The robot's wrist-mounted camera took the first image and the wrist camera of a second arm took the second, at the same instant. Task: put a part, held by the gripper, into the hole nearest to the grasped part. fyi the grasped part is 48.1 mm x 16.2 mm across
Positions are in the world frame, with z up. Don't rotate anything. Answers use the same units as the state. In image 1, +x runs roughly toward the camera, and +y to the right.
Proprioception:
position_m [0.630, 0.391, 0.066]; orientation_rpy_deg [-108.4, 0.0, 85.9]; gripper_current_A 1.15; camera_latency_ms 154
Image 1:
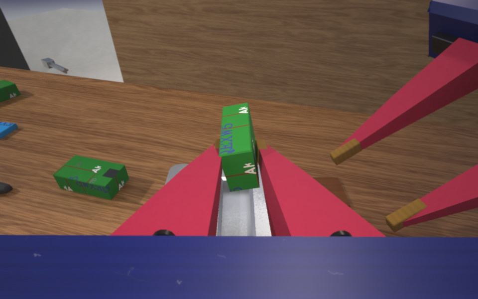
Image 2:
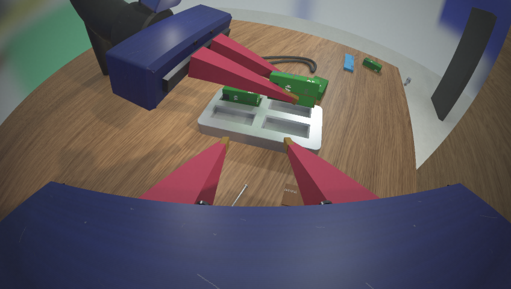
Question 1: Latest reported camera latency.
154 ms
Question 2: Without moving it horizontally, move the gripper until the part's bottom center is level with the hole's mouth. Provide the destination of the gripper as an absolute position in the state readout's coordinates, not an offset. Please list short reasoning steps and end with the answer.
Now at [0.630, 0.391, 0.066]
Move by [0.000, 0.000, -0.041]
x: 0.630 + 0.000 = 0.630
y: 0.391 + 0.000 = 0.391
z: 0.066 - 0.041 = 0.025
Answer: [0.630, 0.391, 0.025]
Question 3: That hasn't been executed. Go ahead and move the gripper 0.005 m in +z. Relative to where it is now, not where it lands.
[0.000, 0.000, 0.005]
